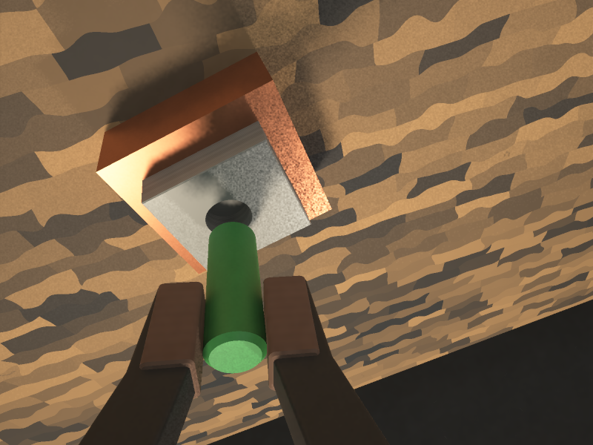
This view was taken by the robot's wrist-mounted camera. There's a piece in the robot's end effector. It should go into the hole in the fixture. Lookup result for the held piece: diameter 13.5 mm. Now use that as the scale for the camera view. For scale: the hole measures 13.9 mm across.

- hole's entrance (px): x=229, y=218
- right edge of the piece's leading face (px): x=251, y=235
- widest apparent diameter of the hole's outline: 47 px
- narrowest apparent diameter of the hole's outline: 35 px
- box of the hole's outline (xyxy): [205, 199, 252, 235]
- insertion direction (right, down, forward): [-0.26, -0.65, 0.72]
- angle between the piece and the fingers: 2 degrees
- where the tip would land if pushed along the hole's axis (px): x=229, y=225
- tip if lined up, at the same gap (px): x=231, y=230

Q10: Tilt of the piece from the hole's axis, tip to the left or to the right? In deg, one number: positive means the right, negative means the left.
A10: 6

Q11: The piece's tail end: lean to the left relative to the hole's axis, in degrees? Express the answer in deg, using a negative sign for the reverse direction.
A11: 6

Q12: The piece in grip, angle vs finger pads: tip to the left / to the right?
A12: left

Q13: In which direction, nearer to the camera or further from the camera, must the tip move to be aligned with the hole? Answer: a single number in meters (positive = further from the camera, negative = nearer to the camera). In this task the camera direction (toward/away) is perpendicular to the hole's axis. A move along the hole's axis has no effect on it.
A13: -0.0030

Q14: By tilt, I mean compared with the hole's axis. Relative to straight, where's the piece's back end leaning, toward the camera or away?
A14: It's leaning toward the camera.

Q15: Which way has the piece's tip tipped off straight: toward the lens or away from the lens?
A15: Away from the lens, by 6°.
